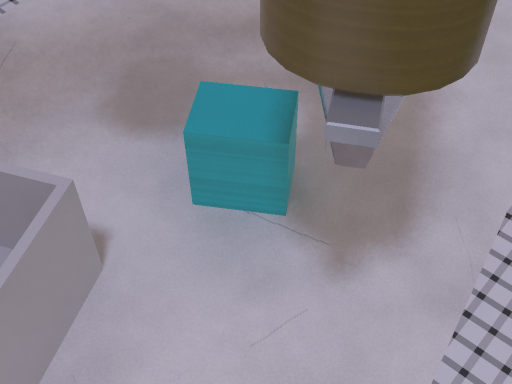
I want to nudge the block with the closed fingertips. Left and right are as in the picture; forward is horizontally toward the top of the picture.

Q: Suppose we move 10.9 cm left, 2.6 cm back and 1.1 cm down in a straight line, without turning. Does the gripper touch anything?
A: Yes.
